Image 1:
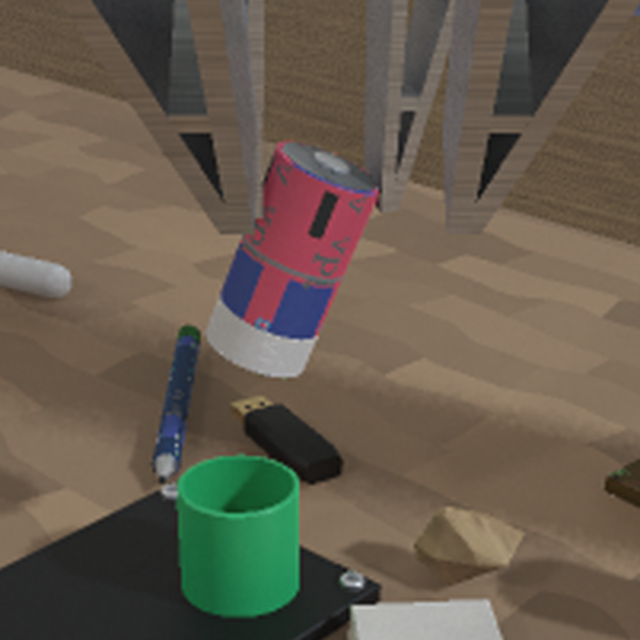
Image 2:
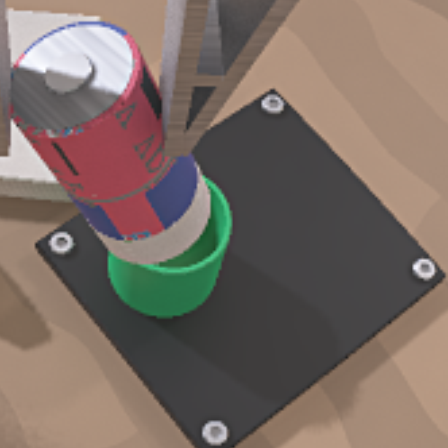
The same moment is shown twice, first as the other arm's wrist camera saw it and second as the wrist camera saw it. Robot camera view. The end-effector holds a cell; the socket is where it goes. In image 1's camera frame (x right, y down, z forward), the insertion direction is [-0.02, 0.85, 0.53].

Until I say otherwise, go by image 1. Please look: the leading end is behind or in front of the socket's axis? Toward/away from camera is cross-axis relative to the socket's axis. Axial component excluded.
Behind

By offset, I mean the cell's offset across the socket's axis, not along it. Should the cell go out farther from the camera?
No

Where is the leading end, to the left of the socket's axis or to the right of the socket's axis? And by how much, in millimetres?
Right, 4.8 mm

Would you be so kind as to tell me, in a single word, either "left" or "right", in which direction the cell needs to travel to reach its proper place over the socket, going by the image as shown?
left

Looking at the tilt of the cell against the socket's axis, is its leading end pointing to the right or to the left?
Left
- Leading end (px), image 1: (254, 350)
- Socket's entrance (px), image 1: (238, 484)
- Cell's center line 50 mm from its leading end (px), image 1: (329, 166)
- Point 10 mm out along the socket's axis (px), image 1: (237, 449)
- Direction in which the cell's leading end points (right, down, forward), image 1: [-0.38, 0.79, 0.48]
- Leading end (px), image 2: (154, 212)
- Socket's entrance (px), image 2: (171, 218)
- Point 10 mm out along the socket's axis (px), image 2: (175, 199)
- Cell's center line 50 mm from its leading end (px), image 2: (70, 75)
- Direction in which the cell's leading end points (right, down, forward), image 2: [0.35, 0.35, 0.87]
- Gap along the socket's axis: 30.0 mm
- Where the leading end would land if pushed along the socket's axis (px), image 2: (146, 267)
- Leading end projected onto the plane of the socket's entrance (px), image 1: (256, 455)
